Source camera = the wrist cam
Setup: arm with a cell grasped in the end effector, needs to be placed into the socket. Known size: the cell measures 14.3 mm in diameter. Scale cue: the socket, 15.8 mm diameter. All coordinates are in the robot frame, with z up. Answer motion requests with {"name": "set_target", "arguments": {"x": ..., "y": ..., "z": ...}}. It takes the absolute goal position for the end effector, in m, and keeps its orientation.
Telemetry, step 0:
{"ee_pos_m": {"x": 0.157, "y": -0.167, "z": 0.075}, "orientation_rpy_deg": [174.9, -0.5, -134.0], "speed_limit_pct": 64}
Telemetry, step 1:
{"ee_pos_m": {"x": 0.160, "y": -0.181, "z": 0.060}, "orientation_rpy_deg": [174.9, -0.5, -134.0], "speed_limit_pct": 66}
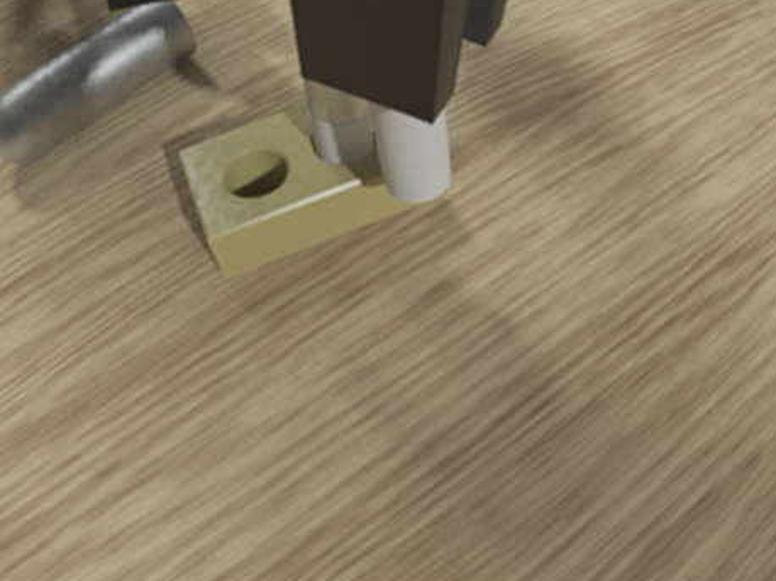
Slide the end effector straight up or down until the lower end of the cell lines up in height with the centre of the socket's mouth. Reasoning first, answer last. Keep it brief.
Now at {"x": 0.160, "y": -0.181, "z": 0.060}
Move by {"x": 0.000, "y": 0.000, "z": -0.008}
x: 0.160 + 0.000 = 0.160
y: -0.181 + 0.000 = -0.181
z: 0.060 - 0.008 = 0.052
Final answer: {"name": "set_target", "arguments": {"x": 0.160, "y": -0.181, "z": 0.052}}
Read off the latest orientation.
[174.9, -0.5, -134.0]
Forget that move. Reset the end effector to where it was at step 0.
{"name": "set_target", "arguments": {"x": 0.157, "y": -0.167, "z": 0.075}}
